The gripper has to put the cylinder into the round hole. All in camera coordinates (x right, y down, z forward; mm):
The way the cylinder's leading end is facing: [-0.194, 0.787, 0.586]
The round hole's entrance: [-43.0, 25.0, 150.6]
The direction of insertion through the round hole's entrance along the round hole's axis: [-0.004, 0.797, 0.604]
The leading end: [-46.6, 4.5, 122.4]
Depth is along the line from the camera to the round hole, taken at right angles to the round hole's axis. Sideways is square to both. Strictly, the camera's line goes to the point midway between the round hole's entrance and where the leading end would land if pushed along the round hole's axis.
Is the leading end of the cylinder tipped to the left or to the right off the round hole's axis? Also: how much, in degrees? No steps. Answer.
10° left
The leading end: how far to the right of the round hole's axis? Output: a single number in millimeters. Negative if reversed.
-8
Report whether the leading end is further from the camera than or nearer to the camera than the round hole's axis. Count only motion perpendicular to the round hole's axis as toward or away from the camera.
Nearer
